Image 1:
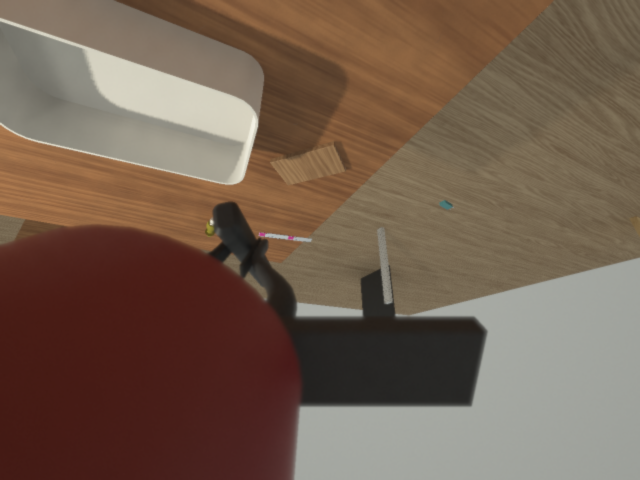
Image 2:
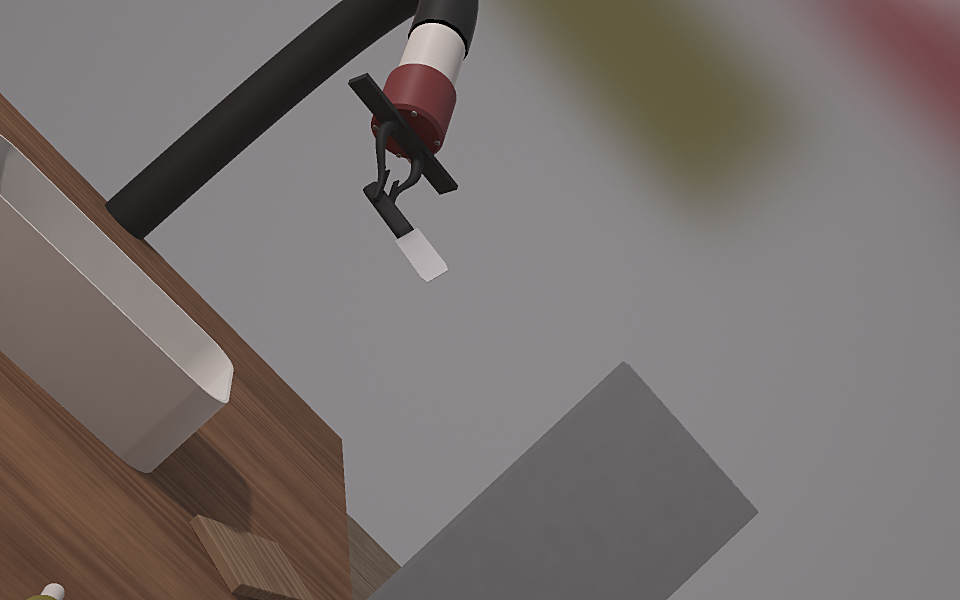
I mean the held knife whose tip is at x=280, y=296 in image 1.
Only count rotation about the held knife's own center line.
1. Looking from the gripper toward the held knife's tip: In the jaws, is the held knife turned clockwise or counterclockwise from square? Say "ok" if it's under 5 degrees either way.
Counterclockwise
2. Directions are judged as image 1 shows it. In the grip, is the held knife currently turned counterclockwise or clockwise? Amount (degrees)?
Counterclockwise, 12 degrees
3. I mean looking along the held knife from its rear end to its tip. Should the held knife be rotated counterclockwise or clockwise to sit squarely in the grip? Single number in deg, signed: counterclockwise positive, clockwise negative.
-12
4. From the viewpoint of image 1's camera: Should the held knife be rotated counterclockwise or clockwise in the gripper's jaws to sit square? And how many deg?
Clockwise, 12 degrees
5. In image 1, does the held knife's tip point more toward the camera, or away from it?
Away
